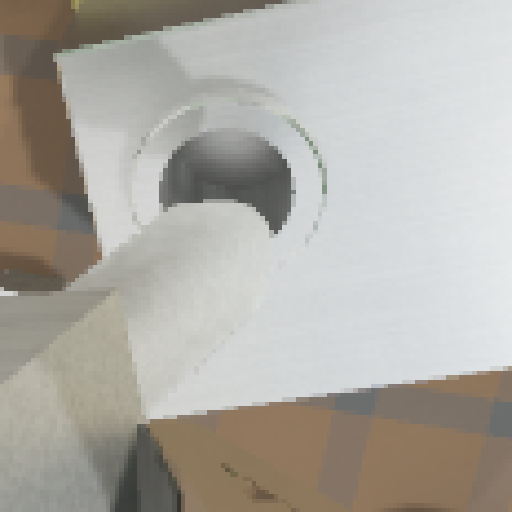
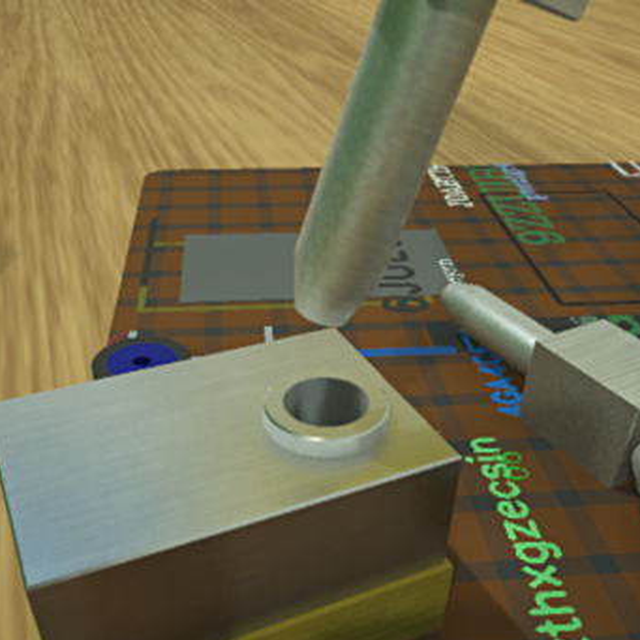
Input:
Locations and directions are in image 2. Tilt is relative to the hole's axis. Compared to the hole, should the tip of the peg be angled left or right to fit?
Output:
Right.
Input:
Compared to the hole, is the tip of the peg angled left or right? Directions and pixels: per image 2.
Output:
Left.
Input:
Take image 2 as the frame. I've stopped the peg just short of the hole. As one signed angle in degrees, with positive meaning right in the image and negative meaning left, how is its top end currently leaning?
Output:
18°
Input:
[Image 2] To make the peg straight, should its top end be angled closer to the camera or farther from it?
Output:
It should be angled closer to the camera.
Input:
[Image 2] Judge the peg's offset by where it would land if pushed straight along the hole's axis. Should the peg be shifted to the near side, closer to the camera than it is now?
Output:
No
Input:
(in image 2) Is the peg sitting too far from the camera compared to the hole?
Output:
No
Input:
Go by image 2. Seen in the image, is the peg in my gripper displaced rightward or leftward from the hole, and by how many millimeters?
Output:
Leftward, 1.5 mm
